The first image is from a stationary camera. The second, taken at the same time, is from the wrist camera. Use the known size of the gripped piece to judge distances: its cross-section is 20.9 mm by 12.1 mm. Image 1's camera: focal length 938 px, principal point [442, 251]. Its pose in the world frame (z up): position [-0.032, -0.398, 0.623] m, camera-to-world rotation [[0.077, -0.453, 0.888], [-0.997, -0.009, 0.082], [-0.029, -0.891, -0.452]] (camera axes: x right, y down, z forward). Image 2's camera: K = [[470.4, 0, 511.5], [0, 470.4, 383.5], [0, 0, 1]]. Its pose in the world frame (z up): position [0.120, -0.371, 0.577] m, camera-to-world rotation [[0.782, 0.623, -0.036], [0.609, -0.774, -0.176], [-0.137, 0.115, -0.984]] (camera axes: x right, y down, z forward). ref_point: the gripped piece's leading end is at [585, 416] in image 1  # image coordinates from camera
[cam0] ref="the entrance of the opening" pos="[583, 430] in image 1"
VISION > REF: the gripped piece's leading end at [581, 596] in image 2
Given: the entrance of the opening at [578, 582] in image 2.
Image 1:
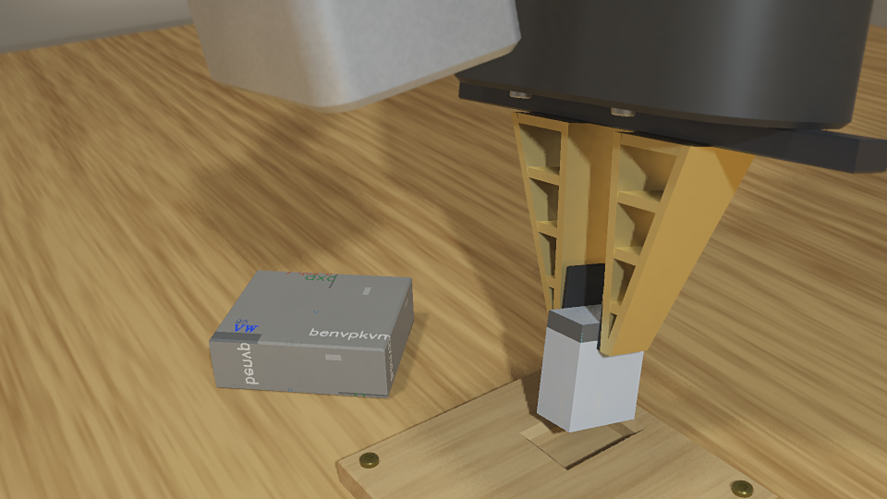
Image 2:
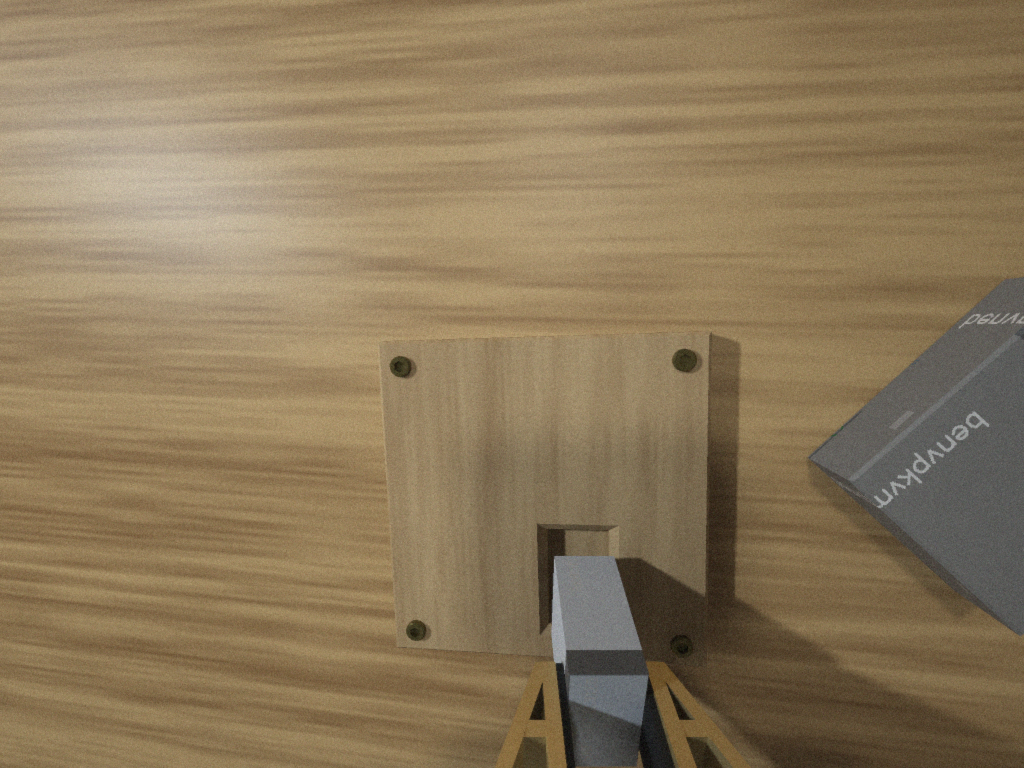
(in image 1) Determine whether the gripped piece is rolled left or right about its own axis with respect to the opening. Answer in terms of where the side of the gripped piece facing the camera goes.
Left
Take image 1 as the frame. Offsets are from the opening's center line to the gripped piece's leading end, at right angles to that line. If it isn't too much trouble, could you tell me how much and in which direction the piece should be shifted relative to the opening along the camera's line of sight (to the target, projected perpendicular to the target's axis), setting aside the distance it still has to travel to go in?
1.3 mm toward the camera
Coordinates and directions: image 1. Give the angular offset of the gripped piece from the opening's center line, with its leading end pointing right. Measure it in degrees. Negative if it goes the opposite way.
-4
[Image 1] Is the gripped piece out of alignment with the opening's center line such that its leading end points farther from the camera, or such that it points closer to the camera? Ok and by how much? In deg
Closer, 15°
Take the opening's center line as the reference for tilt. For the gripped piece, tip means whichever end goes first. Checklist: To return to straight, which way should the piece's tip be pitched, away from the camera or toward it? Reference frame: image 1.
The tip should be pitched 15° away from the camera.
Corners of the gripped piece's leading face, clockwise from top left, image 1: [536, 413], [600, 401], [634, 419], [569, 433]
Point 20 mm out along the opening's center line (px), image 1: [586, 362]
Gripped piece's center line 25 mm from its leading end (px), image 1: [598, 319]
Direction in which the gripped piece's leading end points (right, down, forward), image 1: [-0.09, 0.97, 0.23]
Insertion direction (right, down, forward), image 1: [0.03, 0.89, 0.45]
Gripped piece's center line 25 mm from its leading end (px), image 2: [603, 714]
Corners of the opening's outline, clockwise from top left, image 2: [545, 532], [609, 534], [610, 632], [548, 628]
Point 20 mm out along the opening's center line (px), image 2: [578, 642]
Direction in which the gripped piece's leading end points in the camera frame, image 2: [0.00, -0.34, 0.94]
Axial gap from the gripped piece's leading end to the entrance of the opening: 3.3 mm
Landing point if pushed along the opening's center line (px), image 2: [581, 587]
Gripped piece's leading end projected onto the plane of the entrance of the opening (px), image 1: [584, 427]
